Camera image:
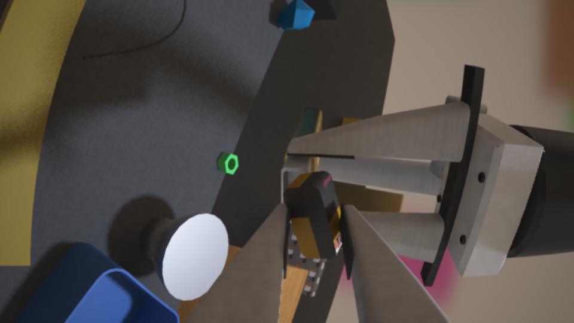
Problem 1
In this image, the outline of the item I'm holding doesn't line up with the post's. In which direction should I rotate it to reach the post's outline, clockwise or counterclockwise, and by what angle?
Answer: Clockwise, 18°.
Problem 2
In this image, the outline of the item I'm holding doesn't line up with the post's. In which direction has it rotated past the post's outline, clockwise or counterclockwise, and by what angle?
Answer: Counterclockwise, 18°.
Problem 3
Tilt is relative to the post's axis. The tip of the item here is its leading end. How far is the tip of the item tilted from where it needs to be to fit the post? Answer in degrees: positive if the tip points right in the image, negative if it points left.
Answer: +15°
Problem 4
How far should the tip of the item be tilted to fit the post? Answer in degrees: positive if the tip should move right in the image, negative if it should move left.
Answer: -15°
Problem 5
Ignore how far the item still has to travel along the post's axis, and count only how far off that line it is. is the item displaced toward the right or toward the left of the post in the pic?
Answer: toward the right
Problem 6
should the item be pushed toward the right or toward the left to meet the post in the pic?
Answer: toward the left
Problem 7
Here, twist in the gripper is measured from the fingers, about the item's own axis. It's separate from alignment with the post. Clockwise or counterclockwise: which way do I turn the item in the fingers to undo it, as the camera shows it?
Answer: clockwise
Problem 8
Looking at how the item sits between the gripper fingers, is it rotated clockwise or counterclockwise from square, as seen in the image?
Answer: Counterclockwise
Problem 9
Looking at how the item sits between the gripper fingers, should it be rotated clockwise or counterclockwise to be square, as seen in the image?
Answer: Clockwise
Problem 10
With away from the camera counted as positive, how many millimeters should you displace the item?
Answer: 3.4 mm
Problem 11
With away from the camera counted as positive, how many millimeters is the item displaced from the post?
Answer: -3.4 mm
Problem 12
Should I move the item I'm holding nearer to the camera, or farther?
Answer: I should move it farther.
